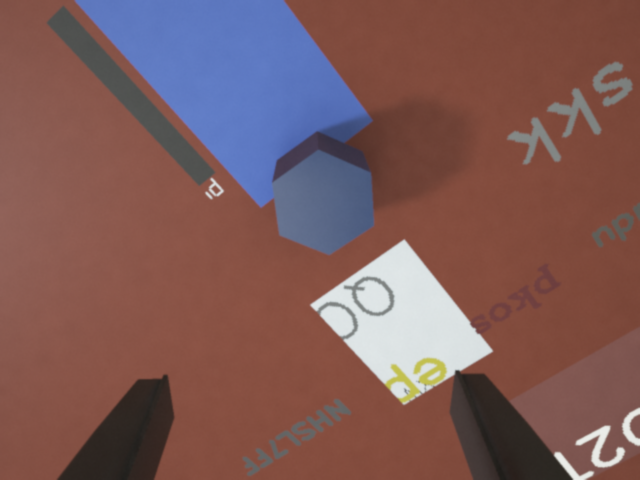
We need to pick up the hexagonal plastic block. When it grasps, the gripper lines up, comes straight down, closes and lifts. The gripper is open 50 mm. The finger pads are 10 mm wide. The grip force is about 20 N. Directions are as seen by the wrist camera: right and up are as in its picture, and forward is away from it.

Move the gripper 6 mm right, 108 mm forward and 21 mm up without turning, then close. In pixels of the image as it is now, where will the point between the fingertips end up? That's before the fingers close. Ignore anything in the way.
(332, 256)

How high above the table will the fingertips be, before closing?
19 mm

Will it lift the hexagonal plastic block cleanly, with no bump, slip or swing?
No.

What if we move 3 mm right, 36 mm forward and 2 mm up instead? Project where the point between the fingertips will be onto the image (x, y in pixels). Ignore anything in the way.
(327, 341)
